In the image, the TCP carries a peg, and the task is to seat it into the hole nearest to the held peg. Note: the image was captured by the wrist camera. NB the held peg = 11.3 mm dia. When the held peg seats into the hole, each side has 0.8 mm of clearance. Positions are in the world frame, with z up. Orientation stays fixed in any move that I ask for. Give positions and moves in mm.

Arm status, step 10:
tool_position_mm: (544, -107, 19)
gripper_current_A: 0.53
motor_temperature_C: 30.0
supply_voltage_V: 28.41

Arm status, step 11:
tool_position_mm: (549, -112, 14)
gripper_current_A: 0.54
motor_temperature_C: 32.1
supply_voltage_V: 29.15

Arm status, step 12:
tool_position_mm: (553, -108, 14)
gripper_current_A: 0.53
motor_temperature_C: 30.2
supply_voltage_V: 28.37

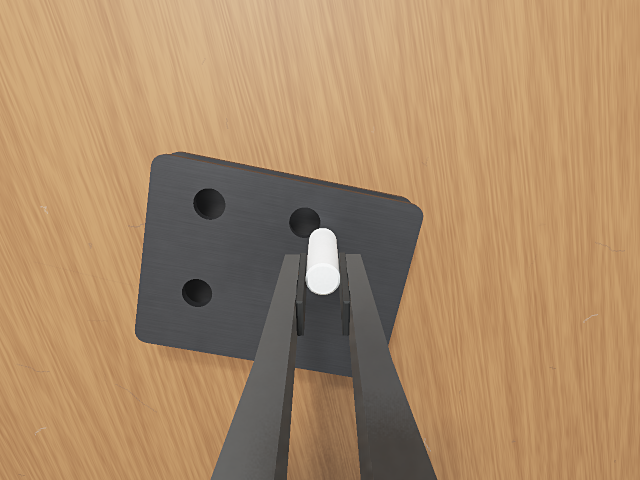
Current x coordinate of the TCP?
553
